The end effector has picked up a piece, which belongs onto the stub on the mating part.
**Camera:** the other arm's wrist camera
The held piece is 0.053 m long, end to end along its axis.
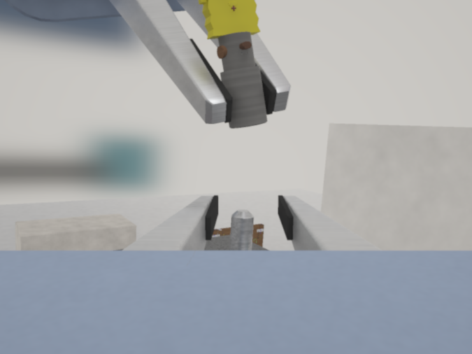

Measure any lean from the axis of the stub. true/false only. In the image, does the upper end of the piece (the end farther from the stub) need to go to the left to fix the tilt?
false
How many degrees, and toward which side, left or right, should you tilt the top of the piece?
13 degrees, right
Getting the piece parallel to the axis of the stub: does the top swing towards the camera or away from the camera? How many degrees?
Away, 6 deg
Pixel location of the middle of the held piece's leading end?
[248, 125]
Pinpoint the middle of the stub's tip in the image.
[243, 210]
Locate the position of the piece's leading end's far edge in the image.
[248, 123]
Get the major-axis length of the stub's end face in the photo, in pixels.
12 px
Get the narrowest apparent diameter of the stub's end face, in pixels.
3 px
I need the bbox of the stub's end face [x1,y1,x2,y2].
[237, 209, 248, 212]
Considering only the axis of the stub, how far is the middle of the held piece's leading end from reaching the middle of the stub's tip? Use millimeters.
27.4 mm
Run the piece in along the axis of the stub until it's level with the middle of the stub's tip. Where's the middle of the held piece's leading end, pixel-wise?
[242, 210]
